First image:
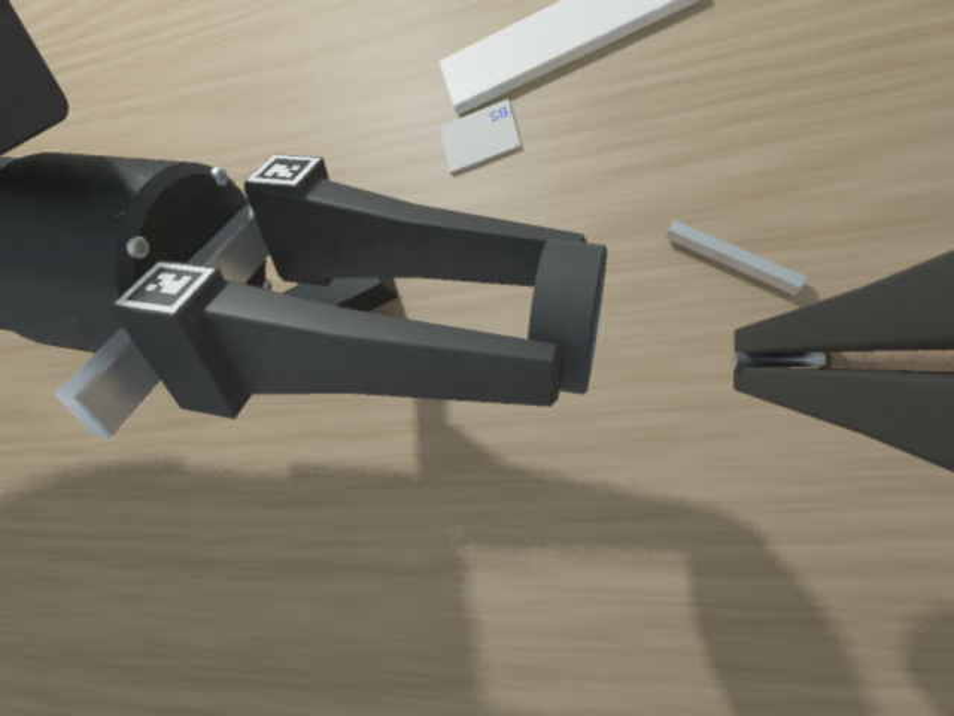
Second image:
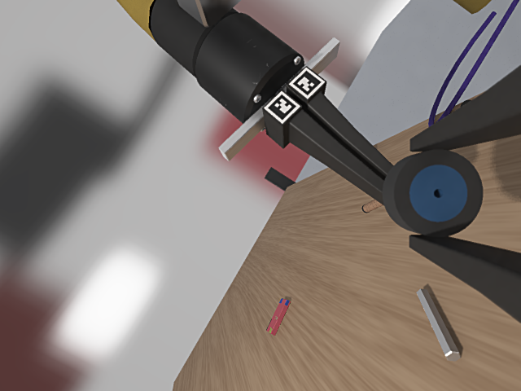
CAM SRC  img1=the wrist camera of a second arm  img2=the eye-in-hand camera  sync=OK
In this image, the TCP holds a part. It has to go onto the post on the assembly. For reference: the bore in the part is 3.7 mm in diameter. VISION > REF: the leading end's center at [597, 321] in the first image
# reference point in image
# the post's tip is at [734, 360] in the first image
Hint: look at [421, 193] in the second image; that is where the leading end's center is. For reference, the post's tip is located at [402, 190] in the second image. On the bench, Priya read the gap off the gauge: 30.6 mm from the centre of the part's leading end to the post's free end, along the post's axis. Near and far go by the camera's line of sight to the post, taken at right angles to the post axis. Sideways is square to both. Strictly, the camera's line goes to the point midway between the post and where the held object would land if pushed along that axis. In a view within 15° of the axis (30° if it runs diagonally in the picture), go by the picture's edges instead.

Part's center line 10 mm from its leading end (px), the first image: [555, 315]
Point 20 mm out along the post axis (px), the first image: [645, 361]
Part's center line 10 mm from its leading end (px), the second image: [433, 193]
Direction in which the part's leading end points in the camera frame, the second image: [0.03, -0.01, 1.00]
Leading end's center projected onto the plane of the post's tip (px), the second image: [394, 205]
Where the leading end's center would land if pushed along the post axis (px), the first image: [730, 318]
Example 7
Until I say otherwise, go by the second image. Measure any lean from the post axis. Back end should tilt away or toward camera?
away
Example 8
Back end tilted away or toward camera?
toward
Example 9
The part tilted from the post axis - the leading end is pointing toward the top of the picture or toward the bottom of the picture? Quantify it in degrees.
Up, 11°
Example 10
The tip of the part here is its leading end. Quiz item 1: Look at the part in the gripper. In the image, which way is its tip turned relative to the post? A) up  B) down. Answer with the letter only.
A
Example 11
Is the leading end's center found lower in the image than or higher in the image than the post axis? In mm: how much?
Lower, 5.3 mm
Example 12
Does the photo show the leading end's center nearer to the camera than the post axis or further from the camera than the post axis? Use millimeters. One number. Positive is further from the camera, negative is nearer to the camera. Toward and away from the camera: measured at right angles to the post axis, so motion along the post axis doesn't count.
-8.3
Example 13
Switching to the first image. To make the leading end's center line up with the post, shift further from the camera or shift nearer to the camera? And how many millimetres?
Nearer, 2.3 mm
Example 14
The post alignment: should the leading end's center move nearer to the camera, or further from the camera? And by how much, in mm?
Nearer, 2.3 mm
